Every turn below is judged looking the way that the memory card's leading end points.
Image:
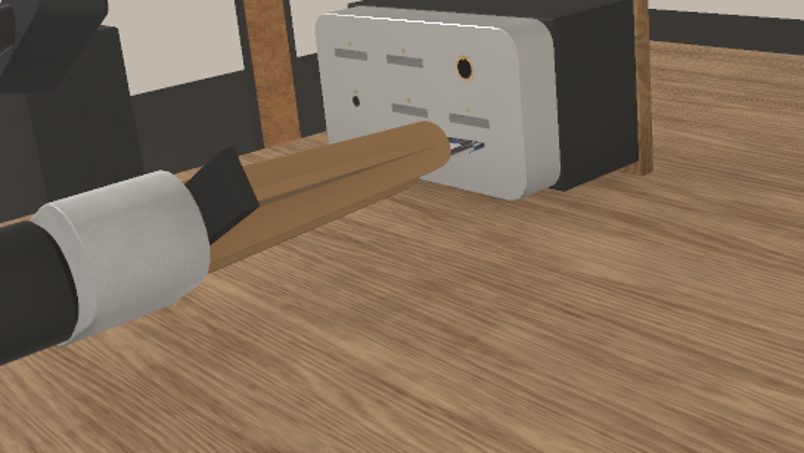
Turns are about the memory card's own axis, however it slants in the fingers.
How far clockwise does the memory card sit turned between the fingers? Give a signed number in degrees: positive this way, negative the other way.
31.1

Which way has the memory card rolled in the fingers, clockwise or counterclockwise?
Clockwise
